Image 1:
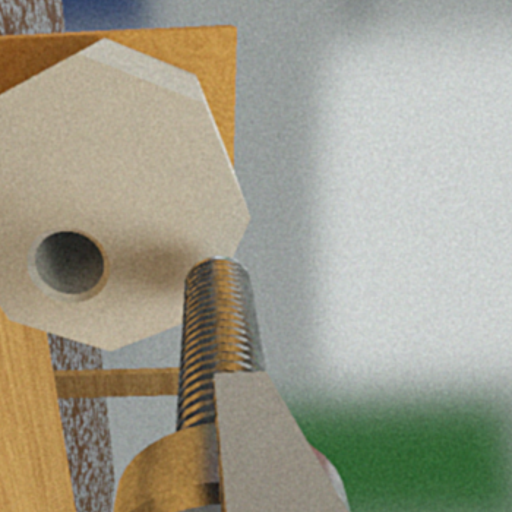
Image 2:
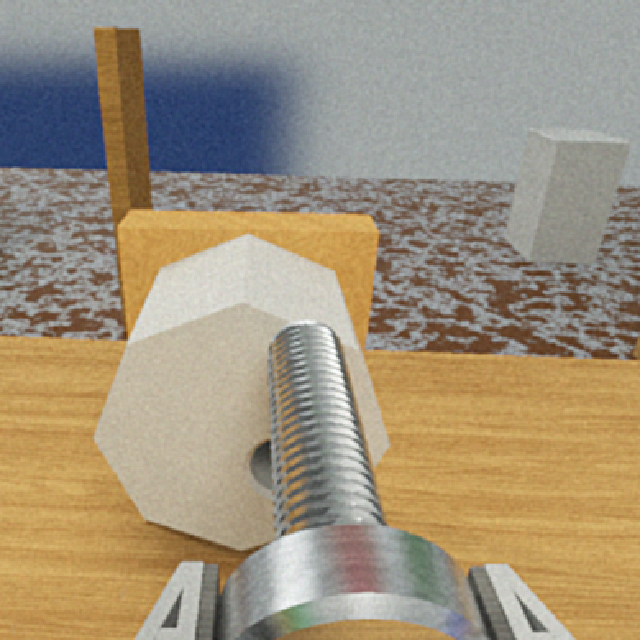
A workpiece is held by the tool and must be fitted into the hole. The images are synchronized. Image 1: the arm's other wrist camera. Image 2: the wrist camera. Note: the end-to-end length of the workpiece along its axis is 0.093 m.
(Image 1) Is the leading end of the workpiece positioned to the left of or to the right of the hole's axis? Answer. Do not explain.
Right
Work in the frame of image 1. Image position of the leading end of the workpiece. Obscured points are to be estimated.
[217, 284]
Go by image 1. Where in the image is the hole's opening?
[68, 266]
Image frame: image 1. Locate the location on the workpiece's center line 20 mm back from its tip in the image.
[219, 320]
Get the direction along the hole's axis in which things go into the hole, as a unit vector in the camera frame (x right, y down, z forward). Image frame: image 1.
[0.02, -0.51, 0.86]
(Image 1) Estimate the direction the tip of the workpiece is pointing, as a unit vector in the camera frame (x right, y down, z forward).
[0.07, -0.53, 0.85]
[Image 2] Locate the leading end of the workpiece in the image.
[304, 352]
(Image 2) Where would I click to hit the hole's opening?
[284, 469]
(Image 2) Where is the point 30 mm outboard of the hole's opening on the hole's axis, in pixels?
[287, 538]
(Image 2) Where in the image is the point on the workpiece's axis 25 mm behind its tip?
[312, 407]
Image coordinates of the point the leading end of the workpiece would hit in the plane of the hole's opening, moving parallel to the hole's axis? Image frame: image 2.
[303, 337]
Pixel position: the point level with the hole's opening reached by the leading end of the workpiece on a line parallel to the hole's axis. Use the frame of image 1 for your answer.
[215, 271]
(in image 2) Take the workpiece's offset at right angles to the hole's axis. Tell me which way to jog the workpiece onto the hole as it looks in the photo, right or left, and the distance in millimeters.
Left, 8.2 millimeters
